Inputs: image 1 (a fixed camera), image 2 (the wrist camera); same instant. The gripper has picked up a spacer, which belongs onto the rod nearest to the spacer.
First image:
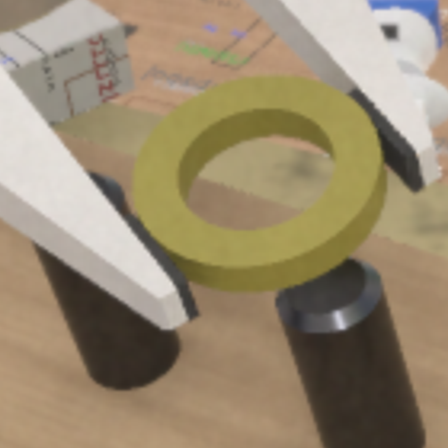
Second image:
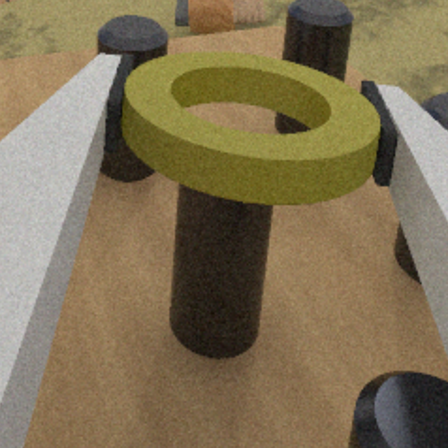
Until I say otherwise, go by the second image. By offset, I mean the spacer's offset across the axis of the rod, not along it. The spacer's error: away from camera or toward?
Toward the camera.
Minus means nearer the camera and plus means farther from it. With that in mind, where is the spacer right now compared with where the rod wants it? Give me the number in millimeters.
-10.7 mm
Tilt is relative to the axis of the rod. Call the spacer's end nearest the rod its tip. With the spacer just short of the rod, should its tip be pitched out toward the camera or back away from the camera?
Back away from the camera
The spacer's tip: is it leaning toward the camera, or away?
toward
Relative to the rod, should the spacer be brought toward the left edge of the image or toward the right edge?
It should be brought toward the left edge.
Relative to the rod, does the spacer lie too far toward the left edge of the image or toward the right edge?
It lies too far toward the right edge.
